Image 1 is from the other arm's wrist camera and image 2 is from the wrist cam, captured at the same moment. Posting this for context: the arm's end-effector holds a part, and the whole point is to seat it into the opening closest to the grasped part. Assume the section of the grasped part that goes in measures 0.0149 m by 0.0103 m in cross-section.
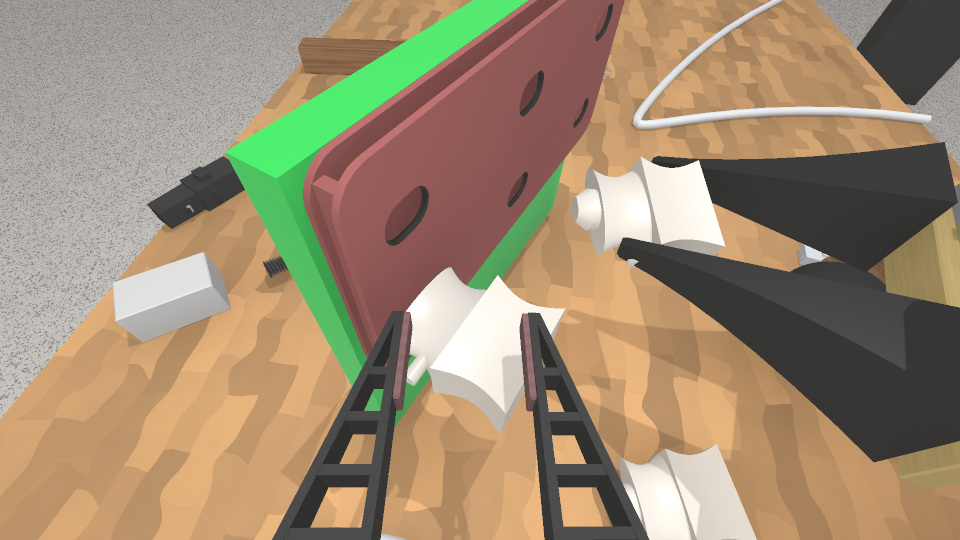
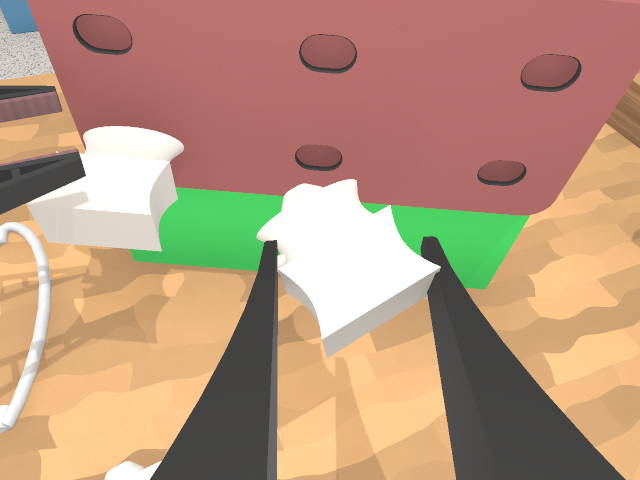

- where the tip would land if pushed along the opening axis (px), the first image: (512, 182)
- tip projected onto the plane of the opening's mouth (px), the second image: (301, 139)

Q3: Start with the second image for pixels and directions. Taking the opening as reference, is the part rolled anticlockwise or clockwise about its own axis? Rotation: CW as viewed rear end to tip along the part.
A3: anticlockwise
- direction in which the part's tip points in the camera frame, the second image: [-0.51, -0.74, 0.45]
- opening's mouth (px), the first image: (517, 189)

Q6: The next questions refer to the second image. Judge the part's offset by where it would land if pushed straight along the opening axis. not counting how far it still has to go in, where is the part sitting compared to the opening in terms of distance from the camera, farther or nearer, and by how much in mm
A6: nearer, 7 mm

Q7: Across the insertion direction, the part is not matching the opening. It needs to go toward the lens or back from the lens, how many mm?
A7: Back from the lens, 7 mm.
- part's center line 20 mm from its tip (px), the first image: (630, 211)
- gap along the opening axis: 24 mm
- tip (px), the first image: (574, 209)
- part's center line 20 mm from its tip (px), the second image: (331, 243)
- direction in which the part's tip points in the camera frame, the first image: [-0.99, -0.03, -0.12]

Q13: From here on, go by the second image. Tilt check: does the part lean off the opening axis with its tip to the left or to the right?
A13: left

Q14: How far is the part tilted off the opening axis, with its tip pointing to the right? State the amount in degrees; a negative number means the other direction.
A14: -34
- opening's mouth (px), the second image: (318, 158)
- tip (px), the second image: (296, 192)

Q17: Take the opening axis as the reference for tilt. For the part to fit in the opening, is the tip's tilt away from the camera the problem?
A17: No

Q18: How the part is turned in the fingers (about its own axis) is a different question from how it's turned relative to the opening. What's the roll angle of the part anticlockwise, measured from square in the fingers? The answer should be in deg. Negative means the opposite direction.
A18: 6
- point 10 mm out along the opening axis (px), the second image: (317, 179)
